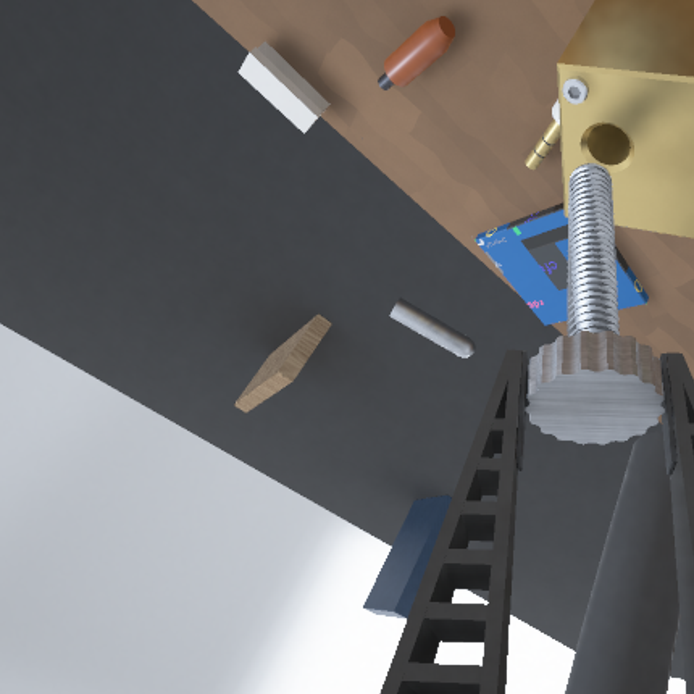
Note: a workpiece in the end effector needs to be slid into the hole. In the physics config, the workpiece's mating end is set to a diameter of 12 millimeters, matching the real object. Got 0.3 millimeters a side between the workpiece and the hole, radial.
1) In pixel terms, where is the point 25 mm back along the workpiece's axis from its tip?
(591, 243)

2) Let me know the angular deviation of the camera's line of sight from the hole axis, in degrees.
37 degrees

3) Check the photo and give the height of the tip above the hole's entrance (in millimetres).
11 mm

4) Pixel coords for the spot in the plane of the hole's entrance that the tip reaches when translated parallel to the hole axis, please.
(601, 157)

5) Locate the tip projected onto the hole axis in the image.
(596, 171)

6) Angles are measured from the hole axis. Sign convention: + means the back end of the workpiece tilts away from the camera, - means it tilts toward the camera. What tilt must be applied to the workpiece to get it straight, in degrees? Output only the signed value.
+6

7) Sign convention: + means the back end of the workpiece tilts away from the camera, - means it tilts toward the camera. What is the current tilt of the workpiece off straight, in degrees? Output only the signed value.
-6

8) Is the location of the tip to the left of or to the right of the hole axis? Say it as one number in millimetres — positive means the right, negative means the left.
-1

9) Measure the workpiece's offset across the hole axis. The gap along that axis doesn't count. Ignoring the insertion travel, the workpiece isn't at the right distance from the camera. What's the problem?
It's too far from the camera.

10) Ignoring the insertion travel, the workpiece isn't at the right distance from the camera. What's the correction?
Bring it closer to the camera.

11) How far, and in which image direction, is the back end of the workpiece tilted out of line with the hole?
16° to the right

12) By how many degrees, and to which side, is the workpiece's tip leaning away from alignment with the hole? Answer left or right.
16 degrees, left
